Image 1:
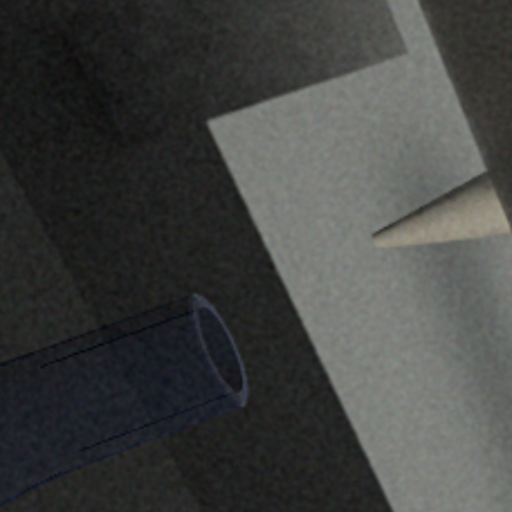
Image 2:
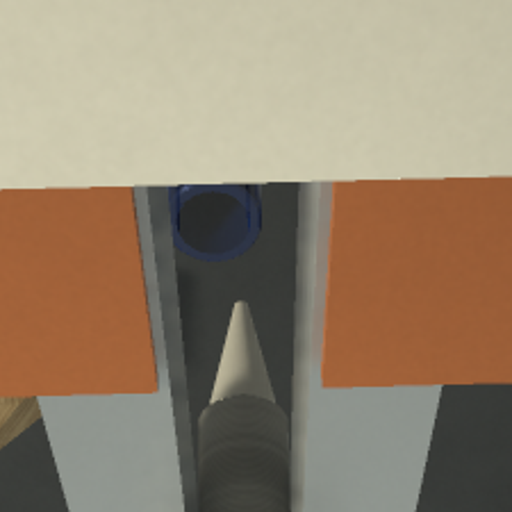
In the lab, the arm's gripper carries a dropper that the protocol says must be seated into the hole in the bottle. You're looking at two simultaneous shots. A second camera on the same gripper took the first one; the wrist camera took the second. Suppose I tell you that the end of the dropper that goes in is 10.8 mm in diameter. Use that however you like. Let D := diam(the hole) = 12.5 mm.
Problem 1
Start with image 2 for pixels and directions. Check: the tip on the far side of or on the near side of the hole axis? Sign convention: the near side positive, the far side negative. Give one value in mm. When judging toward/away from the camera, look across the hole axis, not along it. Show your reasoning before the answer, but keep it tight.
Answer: Image 2: tip at x=241, y=306, hole at x=213, y=223
Image 1: tip at x=373, y=242, hole at x=221, y=349
Let g be the gap along the axis, d the offset away from image 2's camera, and s the offset to the right in image 2
s ≈ 4.1 mm
In image 2 it looks 11.6 mm out along the axis: 0.65 g + 0.76 d - 0.01 s = 11.6
In image 1 it looks 22.9 mm out along the axis: 0.97 g + 0.22 d + 0.13 s = 22.9
Solving: g = 24.3 mm, d = -5.5 mm
Final answer: 5.5
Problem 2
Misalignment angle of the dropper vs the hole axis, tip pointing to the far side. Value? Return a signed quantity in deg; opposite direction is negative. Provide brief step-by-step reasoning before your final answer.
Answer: Tip at x=241, y=306
30 mm back along its center line: x=244, y=470
If it were straight, that would be at x=246, y=462
The difference has a component of 8.1 px to the far side
At about 4.37 px/mm, that's 8.1 / 4.37 = 1.9 mm
Its tail end leans asin(1.9 / 30) = 4° that way, so its tip points to the near side
Final answer: -4
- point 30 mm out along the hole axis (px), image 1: x=432, y=271
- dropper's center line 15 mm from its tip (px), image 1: x=480, y=208
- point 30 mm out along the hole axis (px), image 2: x=216, y=361
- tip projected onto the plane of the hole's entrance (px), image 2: x=237, y=194
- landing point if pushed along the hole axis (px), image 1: x=196, y=306
